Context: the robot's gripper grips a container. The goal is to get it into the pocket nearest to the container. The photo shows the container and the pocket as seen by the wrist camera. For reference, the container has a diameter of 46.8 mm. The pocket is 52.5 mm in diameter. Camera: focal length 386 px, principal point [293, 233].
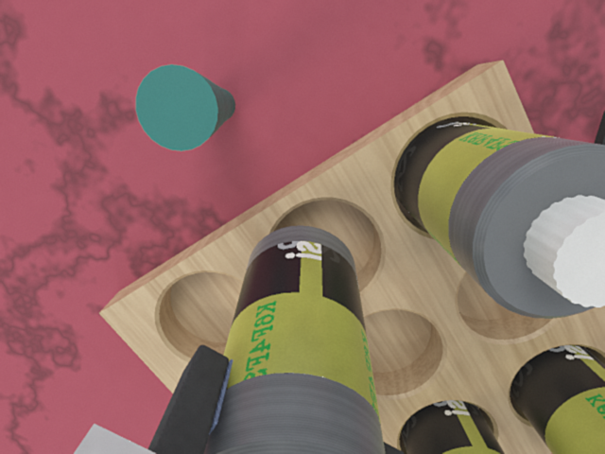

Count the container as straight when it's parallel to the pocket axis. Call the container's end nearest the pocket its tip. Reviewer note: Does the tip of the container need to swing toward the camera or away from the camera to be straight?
The tip needs to swing 10.2° away from the camera.
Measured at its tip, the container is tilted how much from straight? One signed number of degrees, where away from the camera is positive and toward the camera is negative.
-10.2°
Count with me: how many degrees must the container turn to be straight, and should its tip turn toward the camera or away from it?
10.2 degrees, away from the camera.
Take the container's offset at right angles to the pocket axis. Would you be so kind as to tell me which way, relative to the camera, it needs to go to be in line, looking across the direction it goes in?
Toward the camera
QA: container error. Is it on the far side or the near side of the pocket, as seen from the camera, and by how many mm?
Far side, 1 mm
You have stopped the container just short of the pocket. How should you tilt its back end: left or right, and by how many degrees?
Right, 3.2°
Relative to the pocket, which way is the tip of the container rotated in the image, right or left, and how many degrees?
Right, 3.2 degrees
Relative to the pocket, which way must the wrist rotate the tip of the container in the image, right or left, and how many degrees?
Left, 3.2 degrees
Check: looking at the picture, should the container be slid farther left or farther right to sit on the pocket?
Farther right
